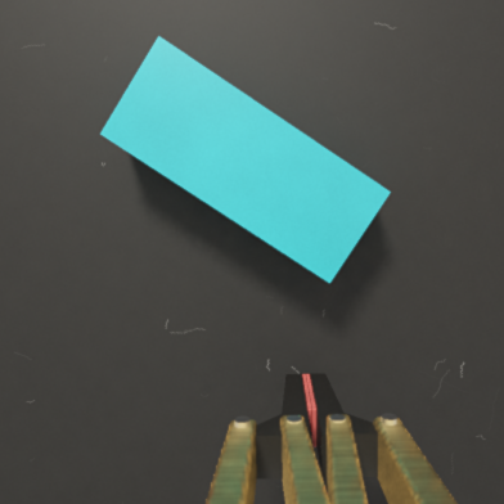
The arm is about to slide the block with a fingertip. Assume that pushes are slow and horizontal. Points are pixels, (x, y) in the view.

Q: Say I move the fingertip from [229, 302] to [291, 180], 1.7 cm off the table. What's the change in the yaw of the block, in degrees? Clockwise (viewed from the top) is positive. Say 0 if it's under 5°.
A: -31
